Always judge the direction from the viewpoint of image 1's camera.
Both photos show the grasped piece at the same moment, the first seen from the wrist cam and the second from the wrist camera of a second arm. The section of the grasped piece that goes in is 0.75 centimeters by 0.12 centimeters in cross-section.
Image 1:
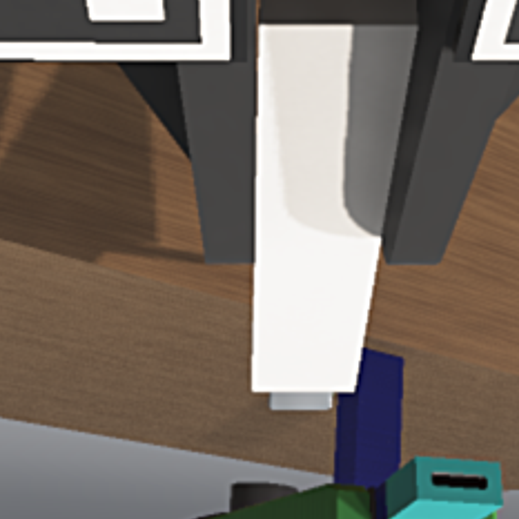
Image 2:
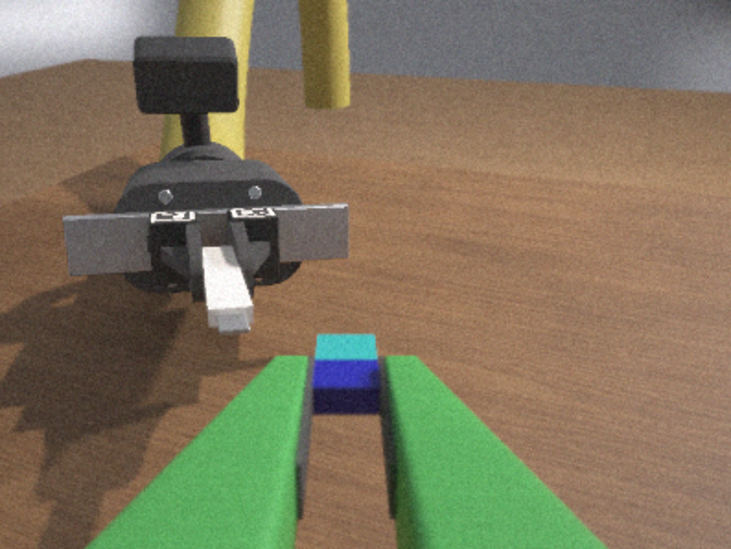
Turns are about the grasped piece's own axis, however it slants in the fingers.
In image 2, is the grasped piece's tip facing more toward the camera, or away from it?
toward
